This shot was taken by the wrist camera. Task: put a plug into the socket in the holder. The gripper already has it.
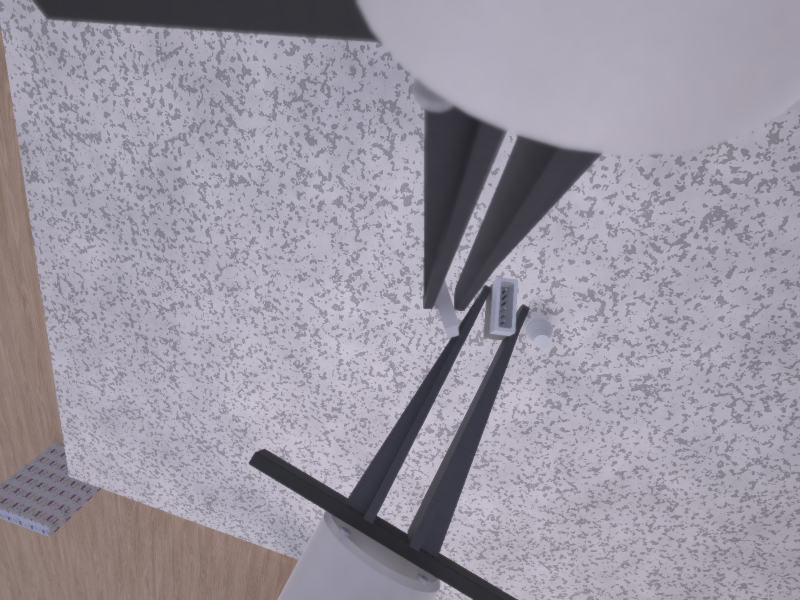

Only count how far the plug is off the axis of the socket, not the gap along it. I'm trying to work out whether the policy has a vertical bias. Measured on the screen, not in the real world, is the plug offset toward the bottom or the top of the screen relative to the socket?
Bottom
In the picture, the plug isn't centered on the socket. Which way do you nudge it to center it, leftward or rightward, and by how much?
Rightward, 27.4 mm
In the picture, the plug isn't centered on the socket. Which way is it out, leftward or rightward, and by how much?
Leftward, 27.4 mm
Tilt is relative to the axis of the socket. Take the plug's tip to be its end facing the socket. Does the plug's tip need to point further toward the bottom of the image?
No
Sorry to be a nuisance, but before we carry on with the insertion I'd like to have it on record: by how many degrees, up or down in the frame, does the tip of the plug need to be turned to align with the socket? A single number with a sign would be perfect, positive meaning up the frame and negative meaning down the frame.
+4°
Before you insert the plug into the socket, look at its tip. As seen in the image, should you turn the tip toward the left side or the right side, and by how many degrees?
The left side, 10 degrees
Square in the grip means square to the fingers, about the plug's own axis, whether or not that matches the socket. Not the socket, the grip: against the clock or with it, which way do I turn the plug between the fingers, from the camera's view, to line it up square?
with
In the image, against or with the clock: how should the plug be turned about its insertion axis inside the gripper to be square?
with the clock
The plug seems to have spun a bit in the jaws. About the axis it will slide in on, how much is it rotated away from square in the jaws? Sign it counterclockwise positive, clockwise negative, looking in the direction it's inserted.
17°
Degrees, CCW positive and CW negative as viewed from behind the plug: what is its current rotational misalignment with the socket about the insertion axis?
22°
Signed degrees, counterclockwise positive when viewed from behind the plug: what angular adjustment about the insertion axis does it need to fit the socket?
-22
